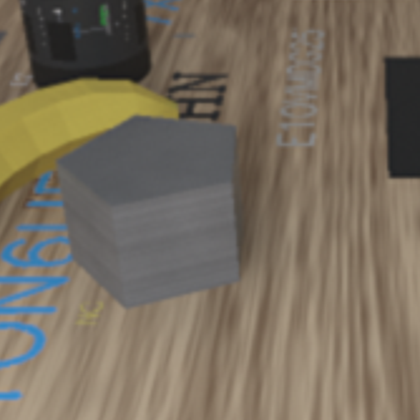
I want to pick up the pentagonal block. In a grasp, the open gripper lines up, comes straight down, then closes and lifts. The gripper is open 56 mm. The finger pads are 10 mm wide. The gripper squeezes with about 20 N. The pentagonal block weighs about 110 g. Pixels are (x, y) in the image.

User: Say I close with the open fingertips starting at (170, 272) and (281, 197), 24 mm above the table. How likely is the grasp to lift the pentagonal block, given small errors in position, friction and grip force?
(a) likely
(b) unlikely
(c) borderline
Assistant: b
